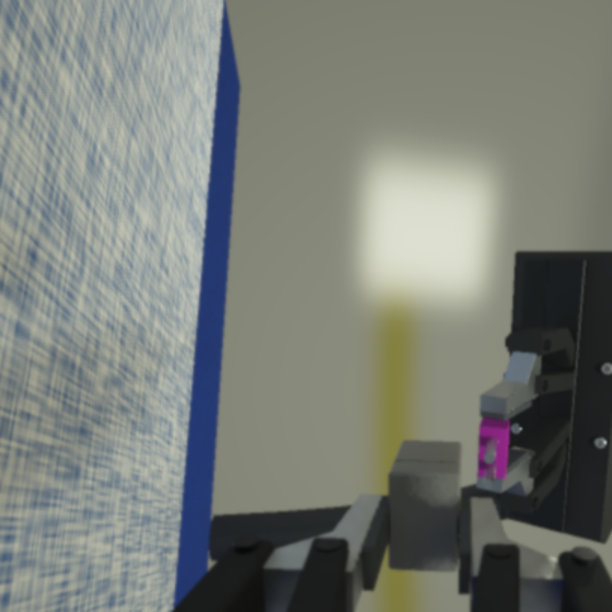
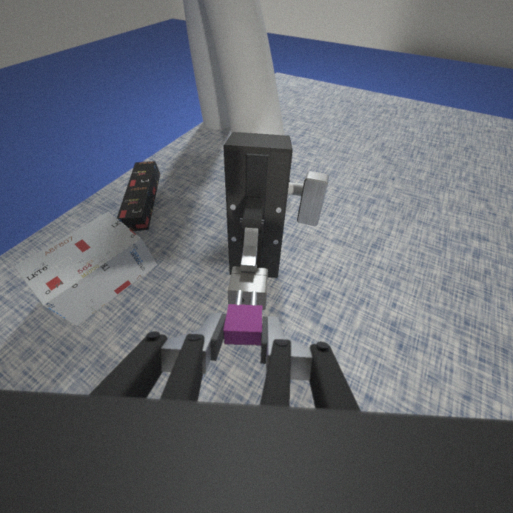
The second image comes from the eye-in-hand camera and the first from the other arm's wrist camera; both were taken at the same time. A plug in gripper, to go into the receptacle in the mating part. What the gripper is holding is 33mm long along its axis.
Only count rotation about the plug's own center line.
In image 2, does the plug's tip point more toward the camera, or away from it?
Away
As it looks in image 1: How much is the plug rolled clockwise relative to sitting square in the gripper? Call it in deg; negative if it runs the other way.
0
